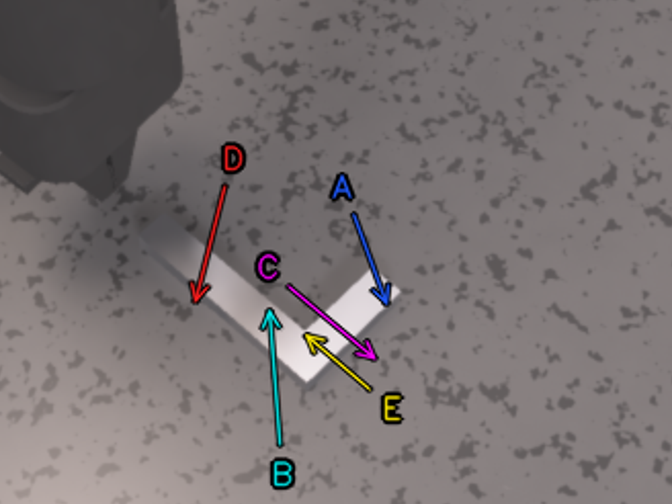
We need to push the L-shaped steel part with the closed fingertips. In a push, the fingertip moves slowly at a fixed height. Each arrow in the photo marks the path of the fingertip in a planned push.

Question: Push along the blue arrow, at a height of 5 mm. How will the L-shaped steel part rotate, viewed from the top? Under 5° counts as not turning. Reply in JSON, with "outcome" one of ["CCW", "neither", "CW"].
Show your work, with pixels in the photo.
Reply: The push goes from (353, 214) to (386, 302).
In the photo, it goes mostly down.
The center of mass is at (268, 304).
The push's line passes right of the center of mass.
Pushing down, right of the center of mass, turns it clockwise.
Answer: {"outcome": "CW"}
